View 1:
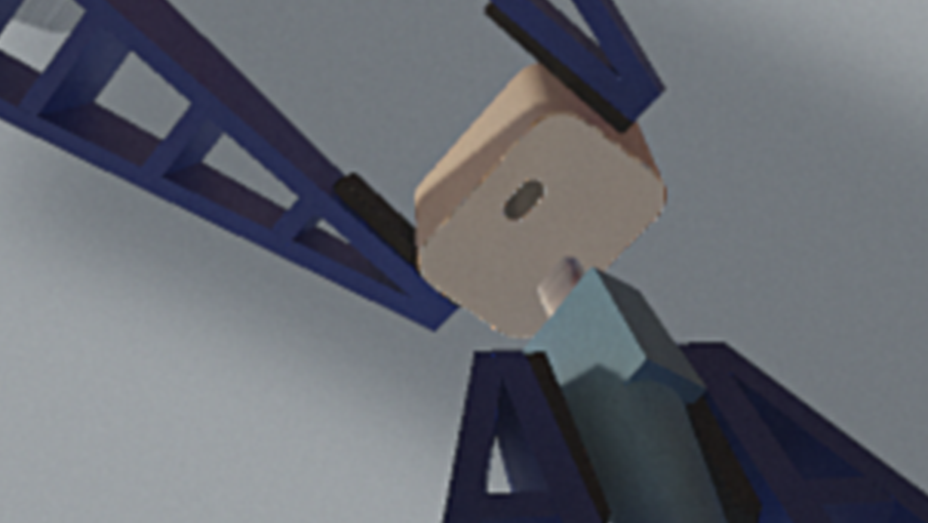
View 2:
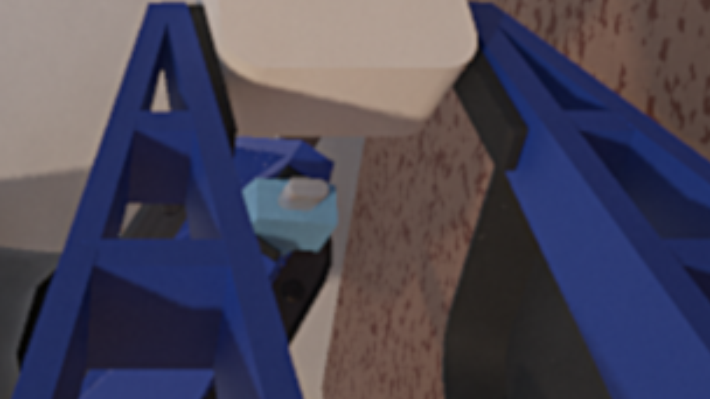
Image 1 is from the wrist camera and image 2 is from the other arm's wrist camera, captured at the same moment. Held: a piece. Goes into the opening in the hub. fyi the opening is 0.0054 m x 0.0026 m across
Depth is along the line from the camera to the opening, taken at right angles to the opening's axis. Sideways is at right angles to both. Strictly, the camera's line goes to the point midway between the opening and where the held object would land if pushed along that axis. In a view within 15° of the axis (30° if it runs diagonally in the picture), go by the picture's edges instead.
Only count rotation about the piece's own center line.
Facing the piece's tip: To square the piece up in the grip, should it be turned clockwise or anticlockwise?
Clockwise
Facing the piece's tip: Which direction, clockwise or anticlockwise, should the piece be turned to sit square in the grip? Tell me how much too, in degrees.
Clockwise, 31°
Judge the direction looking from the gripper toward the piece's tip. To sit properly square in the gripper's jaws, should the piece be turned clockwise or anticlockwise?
Anticlockwise
